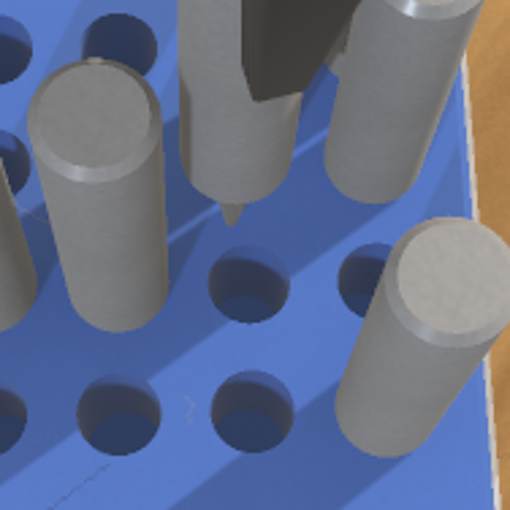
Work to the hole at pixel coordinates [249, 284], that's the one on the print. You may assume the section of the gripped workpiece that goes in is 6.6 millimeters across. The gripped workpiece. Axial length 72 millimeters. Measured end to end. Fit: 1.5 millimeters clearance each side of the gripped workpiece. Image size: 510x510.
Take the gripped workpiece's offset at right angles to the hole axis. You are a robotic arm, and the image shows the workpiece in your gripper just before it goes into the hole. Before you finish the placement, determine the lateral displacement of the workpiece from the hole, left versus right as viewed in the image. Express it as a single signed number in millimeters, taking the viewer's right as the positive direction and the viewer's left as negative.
-2.8 mm
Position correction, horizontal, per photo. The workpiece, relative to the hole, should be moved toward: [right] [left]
Right
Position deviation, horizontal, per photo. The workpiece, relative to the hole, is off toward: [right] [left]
Left
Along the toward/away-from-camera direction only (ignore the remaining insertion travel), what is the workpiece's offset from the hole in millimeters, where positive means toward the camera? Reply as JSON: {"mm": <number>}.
{"mm": -6.9}
